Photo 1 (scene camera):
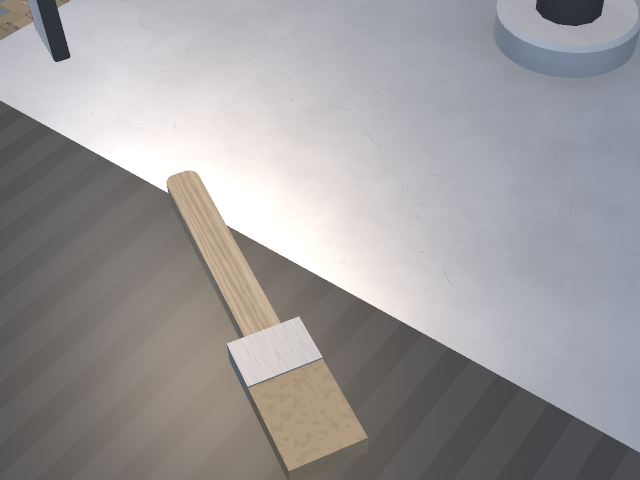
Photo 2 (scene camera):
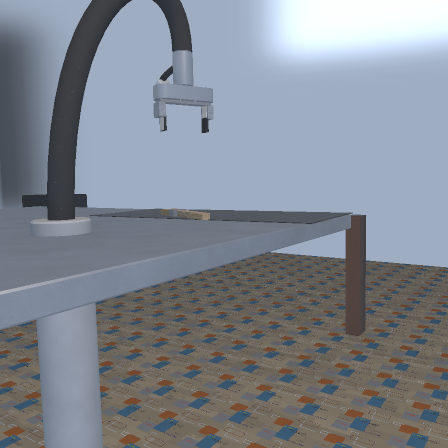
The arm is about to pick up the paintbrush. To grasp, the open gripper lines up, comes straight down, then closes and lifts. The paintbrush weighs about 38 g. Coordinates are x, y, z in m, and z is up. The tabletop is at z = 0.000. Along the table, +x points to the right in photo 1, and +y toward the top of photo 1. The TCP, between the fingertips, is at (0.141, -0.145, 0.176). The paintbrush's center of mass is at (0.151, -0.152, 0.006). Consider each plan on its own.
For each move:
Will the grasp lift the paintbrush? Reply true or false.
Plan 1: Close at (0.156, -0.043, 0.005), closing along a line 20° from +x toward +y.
false
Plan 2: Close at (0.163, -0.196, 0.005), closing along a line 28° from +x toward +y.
true
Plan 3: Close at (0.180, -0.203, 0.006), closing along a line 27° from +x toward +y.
true
